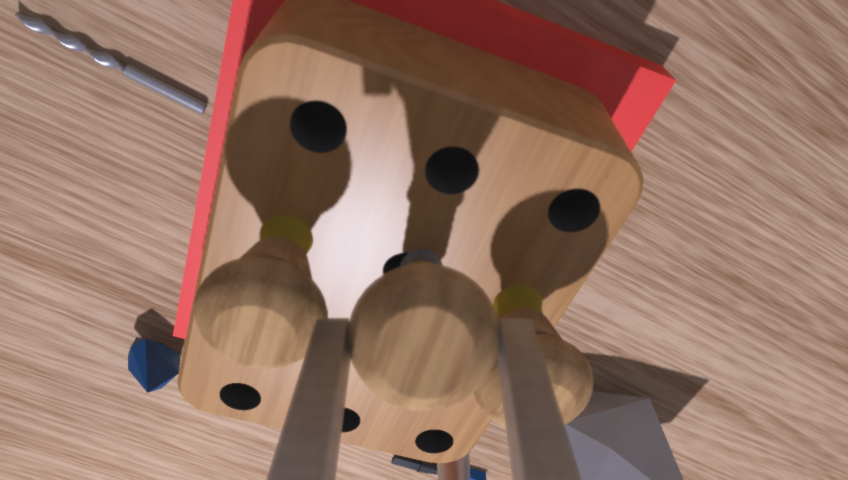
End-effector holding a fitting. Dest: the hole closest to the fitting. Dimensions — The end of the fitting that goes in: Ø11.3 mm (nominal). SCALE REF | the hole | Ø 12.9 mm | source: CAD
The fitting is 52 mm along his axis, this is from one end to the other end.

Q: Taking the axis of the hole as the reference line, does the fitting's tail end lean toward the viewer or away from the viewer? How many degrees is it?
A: Toward, 22°
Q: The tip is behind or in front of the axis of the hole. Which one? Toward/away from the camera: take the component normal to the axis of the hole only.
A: In front
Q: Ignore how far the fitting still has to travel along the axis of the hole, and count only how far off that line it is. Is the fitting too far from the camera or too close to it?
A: Too close to the camera, by 3.8 mm.
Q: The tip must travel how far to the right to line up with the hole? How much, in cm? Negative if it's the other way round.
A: -0.38
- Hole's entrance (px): [406, 272]
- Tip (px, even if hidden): [421, 269]
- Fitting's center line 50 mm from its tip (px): [424, 349]
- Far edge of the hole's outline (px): [406, 290]
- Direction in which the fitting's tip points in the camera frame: [-0.01, -0.23, 0.97]
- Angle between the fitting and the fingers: 22°
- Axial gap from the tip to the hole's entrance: 0.37 cm
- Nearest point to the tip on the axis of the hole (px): [406, 280]
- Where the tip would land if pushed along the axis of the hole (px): [421, 260]
